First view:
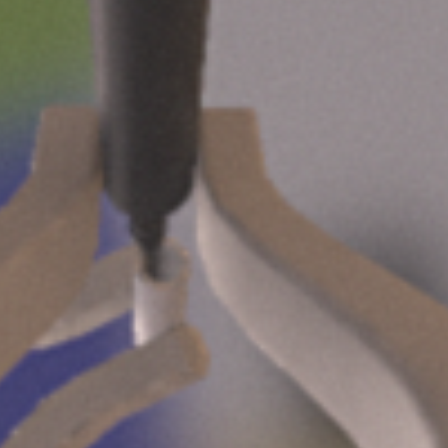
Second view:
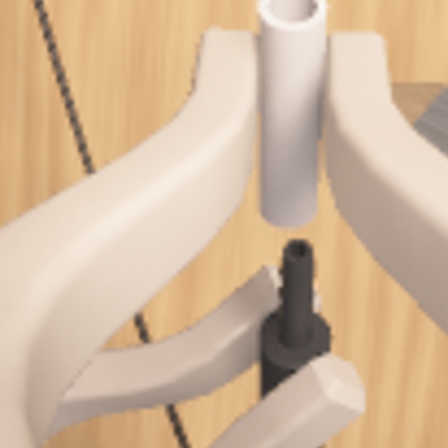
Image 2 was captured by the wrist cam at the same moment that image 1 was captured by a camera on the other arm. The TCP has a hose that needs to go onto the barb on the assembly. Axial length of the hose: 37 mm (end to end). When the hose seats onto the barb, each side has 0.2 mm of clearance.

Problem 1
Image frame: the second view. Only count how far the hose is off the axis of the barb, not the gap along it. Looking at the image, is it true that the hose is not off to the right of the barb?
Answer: Yes
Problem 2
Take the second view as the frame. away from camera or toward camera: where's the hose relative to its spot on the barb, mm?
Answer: away from camera, 1.5 mm
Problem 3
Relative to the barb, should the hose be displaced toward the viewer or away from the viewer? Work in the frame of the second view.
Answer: Toward the viewer
